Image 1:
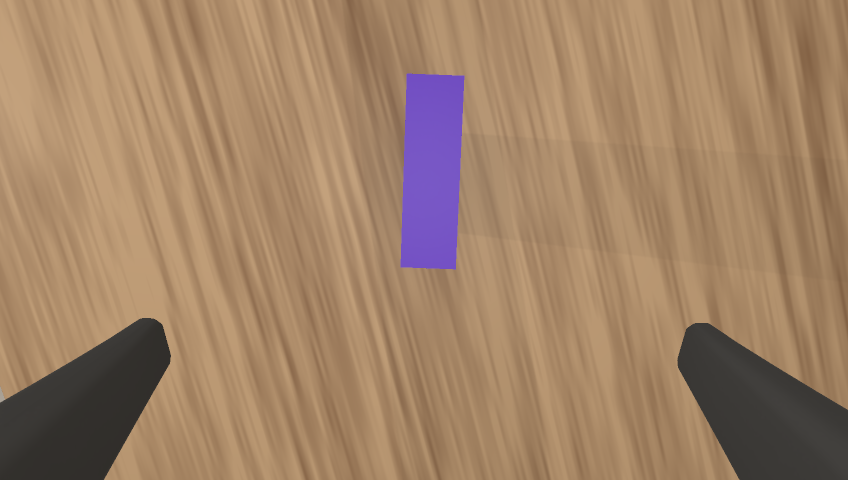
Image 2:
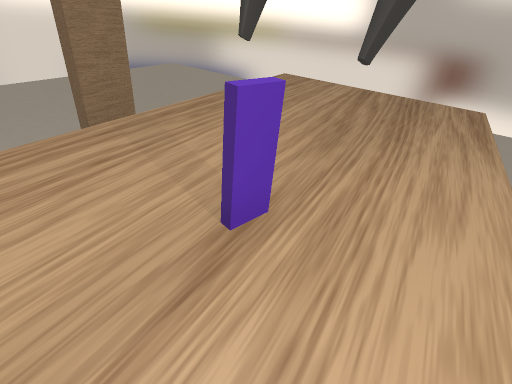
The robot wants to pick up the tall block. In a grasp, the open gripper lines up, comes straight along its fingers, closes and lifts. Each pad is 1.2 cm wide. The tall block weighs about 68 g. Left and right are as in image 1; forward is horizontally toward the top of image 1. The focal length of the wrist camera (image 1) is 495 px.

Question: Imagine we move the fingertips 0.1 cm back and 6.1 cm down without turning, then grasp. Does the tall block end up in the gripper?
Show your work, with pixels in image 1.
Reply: Open fingertips: (261, 284) and (584, 287)
Their height above the table: 7.9 cm
Way in: clear.
Between the pads: nothing. They close 0.8 cm to the side of it.
Answer: No.
